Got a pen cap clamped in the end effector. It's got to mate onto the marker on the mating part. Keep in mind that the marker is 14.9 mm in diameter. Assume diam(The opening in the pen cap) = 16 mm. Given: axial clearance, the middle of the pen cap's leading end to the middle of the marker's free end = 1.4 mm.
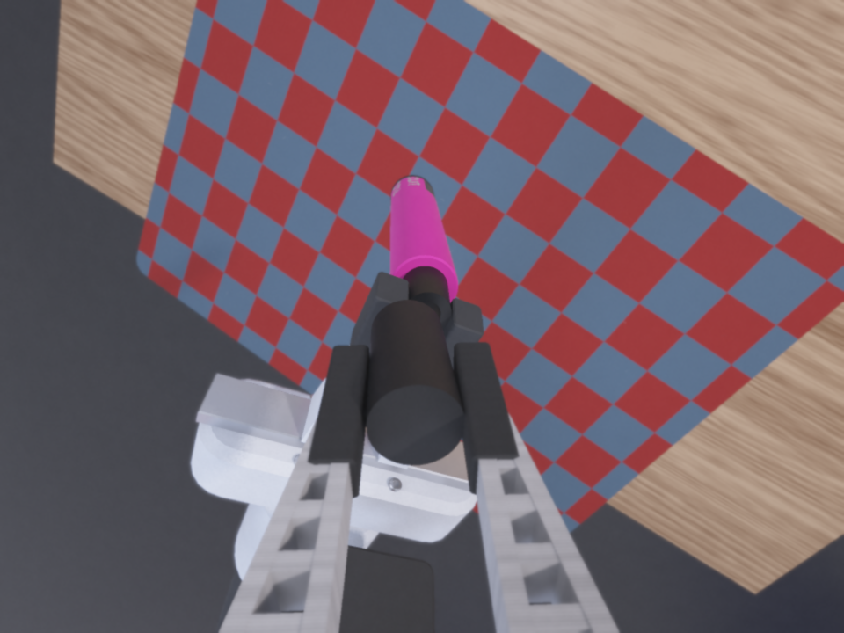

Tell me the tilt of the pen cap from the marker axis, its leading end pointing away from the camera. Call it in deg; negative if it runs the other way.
4
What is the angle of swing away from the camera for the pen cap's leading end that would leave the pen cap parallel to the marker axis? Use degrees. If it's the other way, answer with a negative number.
-4
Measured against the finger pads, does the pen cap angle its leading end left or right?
left
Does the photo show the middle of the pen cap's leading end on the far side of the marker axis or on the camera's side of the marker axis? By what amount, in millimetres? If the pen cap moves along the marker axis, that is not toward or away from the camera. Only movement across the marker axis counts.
camera's side, 2.0 mm
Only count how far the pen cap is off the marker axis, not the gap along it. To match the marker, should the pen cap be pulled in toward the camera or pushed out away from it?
Pushed out
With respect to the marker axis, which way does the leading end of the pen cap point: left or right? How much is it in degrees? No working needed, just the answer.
left, 1°
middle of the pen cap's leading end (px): [406, 332]
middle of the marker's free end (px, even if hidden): [430, 333]
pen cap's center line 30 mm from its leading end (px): [413, 398]
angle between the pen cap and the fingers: 6°
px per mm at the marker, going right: 3.8
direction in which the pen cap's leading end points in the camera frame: [-0.07, -0.43, 0.90]
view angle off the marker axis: 31°
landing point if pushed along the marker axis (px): [406, 329]
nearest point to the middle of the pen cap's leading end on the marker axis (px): [430, 336]
